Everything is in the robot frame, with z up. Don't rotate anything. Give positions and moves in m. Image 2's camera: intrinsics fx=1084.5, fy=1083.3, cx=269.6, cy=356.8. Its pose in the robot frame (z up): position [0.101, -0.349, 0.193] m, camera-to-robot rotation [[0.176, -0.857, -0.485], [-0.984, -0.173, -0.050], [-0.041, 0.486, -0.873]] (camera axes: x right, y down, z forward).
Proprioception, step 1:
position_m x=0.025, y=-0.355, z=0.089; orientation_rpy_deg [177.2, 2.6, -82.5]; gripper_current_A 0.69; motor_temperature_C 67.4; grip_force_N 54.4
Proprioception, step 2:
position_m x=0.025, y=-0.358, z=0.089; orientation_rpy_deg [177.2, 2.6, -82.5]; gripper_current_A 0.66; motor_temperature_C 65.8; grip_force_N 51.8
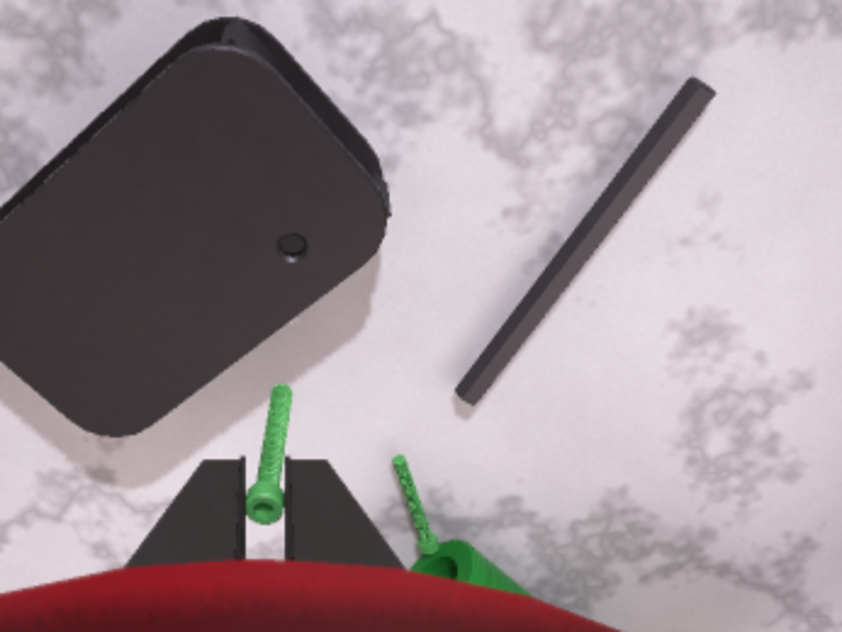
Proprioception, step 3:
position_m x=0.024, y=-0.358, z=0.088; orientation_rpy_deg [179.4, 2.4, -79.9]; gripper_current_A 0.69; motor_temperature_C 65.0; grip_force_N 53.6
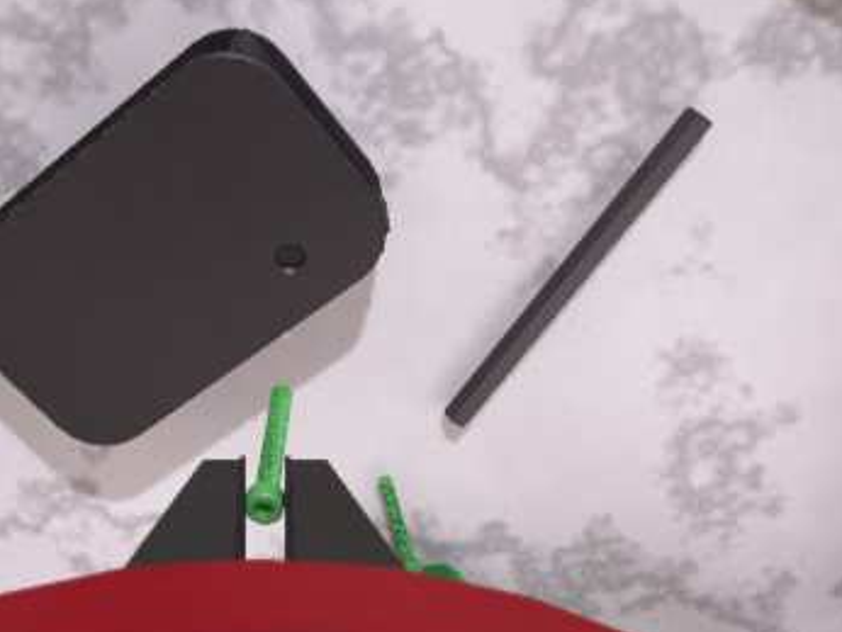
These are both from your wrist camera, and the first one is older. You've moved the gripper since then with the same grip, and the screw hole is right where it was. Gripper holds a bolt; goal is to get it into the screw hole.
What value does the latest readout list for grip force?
53.6 N
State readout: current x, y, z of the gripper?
x=0.024, y=-0.358, z=0.088
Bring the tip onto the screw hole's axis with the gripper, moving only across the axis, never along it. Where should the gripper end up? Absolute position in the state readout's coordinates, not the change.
x=0.024, y=-0.358, z=0.088
